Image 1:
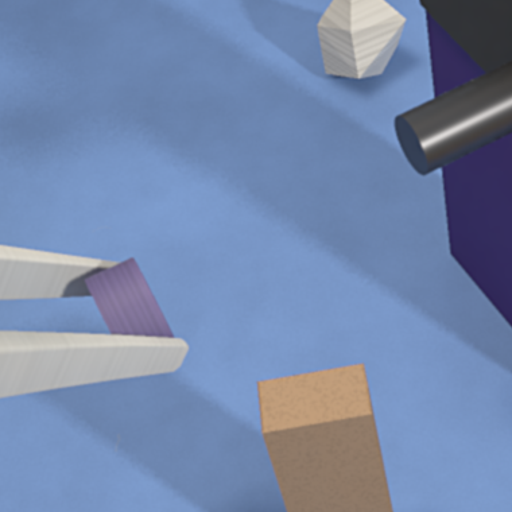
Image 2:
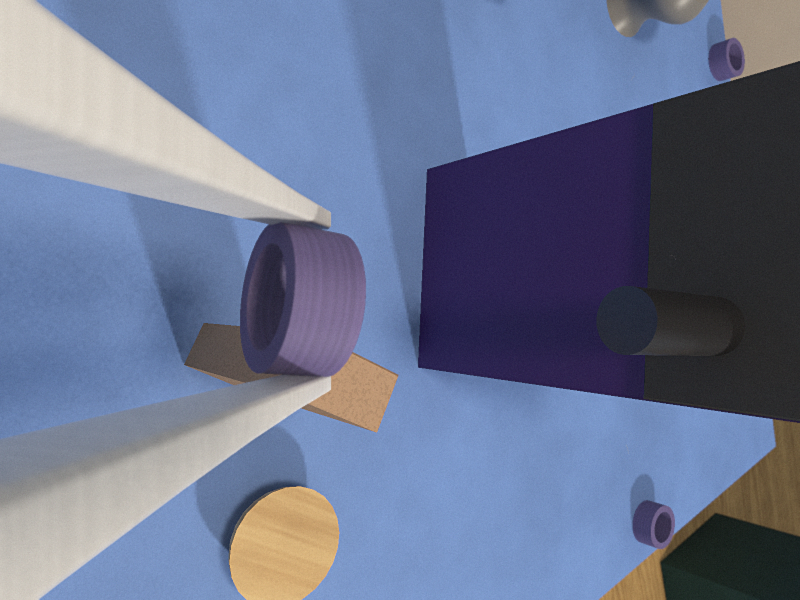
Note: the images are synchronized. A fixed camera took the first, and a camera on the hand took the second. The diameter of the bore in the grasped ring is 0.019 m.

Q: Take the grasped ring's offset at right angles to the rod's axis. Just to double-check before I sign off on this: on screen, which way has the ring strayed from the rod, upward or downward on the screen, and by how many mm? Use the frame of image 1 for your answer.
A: Downward, 8.0 mm
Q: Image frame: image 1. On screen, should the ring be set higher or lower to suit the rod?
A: higher
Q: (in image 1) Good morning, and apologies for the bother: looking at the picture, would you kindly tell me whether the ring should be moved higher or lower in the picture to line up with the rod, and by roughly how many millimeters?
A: Higher, by 8.0 mm
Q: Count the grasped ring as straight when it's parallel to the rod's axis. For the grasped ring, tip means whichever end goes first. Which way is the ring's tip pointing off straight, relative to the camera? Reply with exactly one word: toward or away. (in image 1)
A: toward
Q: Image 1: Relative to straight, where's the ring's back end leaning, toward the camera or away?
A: It's leaning away from the camera.
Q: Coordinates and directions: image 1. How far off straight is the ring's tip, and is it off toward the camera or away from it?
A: 5°, toward the camera
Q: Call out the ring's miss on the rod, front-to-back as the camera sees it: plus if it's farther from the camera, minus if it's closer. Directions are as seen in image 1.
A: +8.3 mm
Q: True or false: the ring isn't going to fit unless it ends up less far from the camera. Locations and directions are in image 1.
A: True
